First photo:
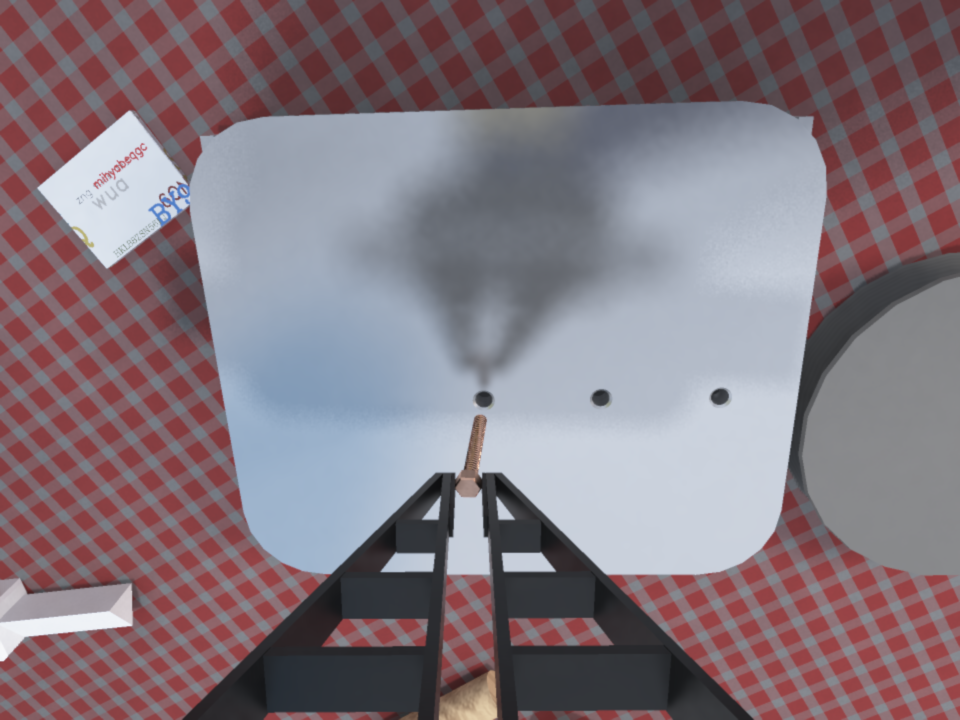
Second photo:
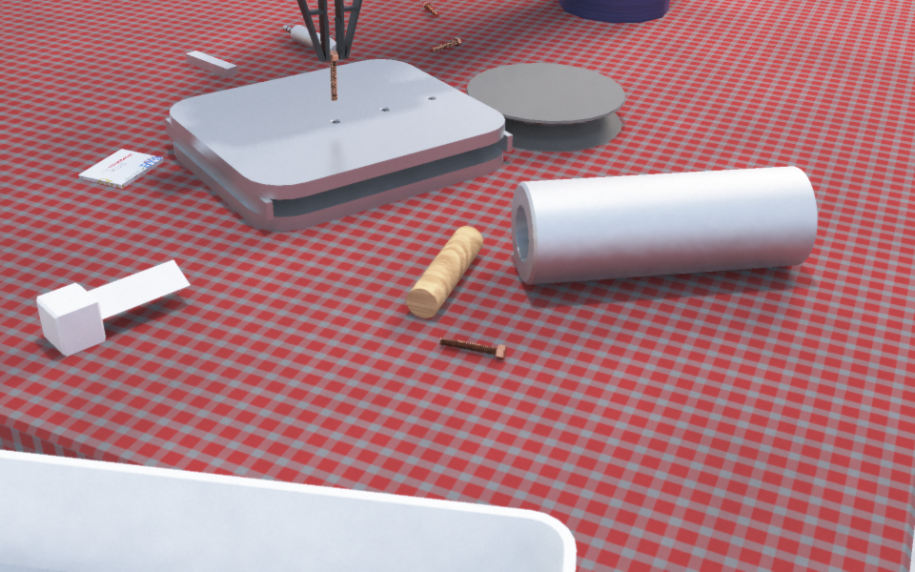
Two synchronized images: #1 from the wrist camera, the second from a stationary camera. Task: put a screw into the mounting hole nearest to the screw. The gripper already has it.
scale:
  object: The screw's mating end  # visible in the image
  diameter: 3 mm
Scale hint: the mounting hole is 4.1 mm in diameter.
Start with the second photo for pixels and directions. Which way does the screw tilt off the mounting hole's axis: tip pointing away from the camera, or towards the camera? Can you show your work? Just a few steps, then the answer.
If it were straight, the screw would be seen about 68° from end-on
It's seen about 60° from end-on
Its rear end leans 68 - 60 = 8° towards the camera, so its tip points away from the camera
Final answer: Away
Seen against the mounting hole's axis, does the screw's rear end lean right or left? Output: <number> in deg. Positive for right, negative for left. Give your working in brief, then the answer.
Tip at [334, 99]
20 mm back along its center line: [333, 60]
If it were straight, that would be at [332, 58]
The difference has a component of 0.4 px right
At about 2.22 px/mm, that's 0.4 / 2.22 = 0.2 mm
Its rear end leans asin(0.2 / 20) = 1° that way, so its tip points left
Final answer: 1
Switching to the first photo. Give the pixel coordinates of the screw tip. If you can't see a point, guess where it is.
[480, 419]
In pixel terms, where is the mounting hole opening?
[483, 400]
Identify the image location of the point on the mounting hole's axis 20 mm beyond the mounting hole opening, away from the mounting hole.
[480, 439]
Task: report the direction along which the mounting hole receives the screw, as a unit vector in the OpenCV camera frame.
[0.04, -0.35, 0.94]
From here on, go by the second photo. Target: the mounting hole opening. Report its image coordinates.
[335, 121]
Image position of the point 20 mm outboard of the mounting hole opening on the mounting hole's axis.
[334, 80]
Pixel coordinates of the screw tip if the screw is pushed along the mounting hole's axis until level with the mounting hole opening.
[335, 121]
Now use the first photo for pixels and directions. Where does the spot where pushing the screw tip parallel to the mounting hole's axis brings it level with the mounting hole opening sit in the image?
[482, 399]
